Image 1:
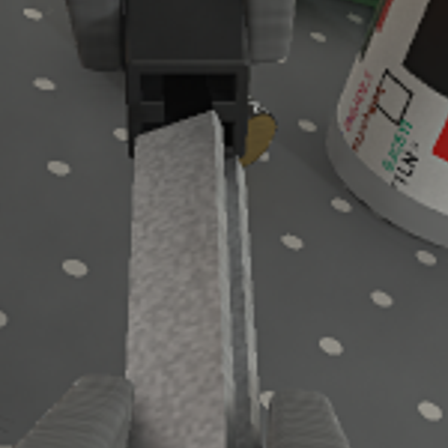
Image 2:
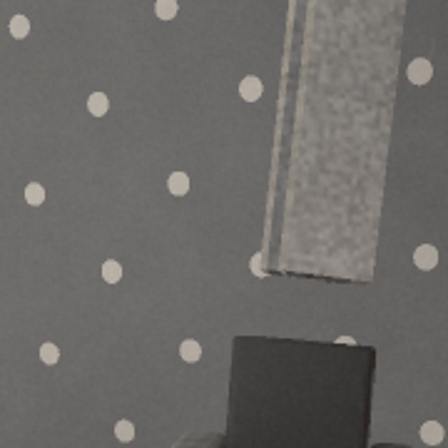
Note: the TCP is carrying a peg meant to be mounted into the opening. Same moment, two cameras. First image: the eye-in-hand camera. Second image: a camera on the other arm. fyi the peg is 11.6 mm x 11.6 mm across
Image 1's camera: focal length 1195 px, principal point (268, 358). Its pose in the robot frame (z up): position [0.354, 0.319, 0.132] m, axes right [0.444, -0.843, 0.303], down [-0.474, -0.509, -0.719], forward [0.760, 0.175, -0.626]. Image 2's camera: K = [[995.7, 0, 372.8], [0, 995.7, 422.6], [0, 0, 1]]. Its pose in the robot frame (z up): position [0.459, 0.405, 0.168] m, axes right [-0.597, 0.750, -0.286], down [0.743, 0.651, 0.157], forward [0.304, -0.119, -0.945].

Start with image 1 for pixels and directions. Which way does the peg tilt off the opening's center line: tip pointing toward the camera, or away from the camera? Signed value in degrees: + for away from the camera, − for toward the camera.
2

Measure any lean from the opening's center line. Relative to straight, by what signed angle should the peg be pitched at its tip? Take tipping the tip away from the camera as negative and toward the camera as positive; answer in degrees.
+2°

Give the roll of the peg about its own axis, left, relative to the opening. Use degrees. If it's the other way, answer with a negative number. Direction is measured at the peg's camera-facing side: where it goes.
24

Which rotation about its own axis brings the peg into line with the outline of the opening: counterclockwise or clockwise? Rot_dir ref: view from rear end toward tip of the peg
Clockwise

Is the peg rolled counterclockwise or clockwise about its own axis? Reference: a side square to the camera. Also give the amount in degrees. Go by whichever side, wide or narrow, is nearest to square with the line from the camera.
Counterclockwise, 23°
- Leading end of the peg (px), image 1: (191, 152)
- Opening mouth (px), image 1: (187, 113)
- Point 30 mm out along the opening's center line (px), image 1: (197, 257)
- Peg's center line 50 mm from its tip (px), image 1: (194, 426)
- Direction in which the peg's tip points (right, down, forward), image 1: [-0.05, -0.73, 0.69]
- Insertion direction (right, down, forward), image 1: [-0.09, -0.75, 0.66]
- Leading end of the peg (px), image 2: (314, 279)
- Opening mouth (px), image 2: (309, 341)
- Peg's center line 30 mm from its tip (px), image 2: (341, 42)
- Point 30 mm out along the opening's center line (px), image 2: (329, 106)
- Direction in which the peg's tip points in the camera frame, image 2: [-0.12, 0.98, 0.12]
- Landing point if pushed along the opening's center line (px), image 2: (308, 341)
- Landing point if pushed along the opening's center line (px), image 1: (188, 117)
